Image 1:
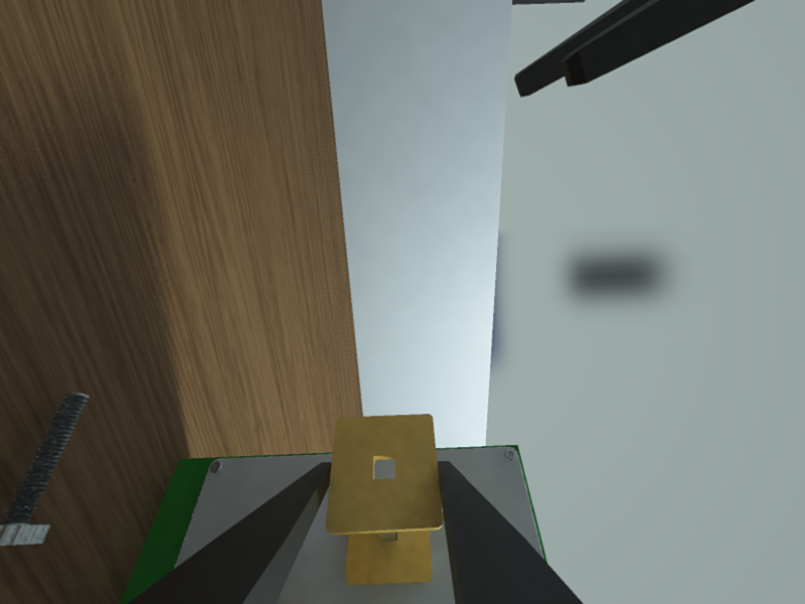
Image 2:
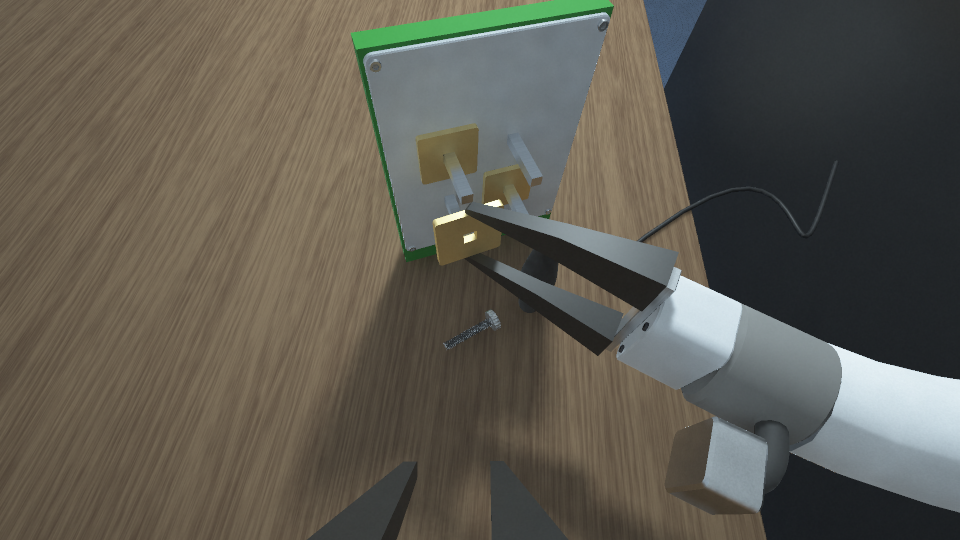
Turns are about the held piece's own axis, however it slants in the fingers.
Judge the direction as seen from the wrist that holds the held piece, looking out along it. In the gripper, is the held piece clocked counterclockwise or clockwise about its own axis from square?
Counterclockwise
